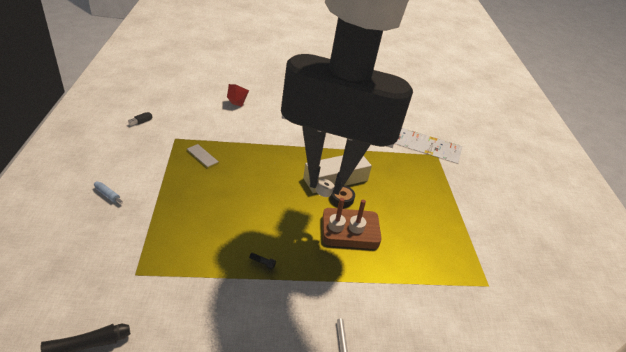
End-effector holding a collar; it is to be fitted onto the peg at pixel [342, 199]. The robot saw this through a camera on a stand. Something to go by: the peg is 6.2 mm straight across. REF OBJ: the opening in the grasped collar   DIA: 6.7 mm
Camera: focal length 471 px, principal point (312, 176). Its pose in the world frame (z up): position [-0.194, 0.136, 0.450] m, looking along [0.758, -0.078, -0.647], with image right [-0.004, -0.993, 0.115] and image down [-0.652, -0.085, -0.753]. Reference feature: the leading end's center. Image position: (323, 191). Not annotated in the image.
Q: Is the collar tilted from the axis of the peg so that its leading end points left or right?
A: left
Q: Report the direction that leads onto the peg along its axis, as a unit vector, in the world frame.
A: [0.00, 0.00, -1.00]
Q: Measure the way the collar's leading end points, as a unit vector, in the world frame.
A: [-0.13, 0.24, -0.96]
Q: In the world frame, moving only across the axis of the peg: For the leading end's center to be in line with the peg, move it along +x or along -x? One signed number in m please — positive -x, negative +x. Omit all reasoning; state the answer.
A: 0.0071
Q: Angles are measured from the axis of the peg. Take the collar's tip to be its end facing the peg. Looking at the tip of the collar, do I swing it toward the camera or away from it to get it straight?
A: Away
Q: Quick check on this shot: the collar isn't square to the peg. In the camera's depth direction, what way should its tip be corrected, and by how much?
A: Away from the camera, 10°
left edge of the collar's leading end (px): (315, 188)
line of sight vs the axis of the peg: 48 degrees
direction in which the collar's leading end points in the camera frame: [-0.35, 0.79, 0.51]
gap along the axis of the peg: 0.0029 m
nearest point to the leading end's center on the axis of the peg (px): (342, 197)
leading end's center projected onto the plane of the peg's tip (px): (322, 193)
